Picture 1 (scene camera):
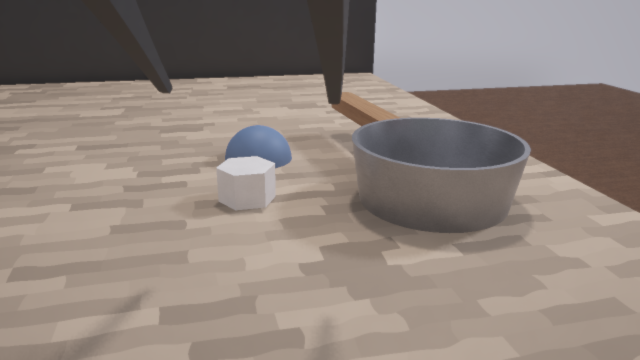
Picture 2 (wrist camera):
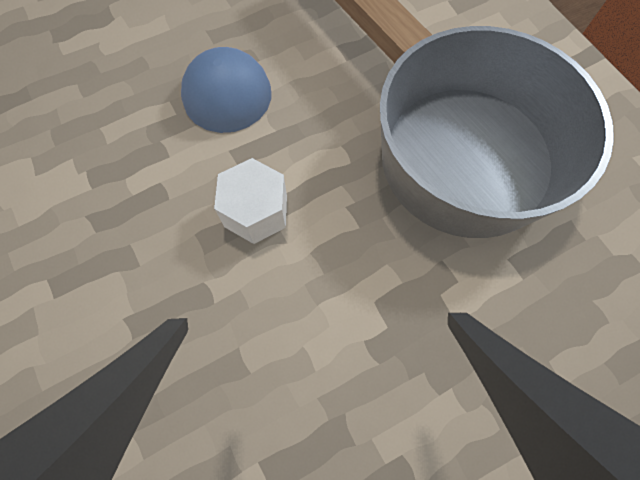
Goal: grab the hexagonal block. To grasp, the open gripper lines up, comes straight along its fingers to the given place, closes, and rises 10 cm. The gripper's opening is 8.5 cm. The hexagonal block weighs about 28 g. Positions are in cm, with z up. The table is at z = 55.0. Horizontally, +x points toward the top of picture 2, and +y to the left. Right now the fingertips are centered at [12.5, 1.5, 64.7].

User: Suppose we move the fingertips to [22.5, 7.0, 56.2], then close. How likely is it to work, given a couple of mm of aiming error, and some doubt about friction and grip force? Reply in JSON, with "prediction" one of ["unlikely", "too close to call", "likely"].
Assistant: {"prediction": "likely"}
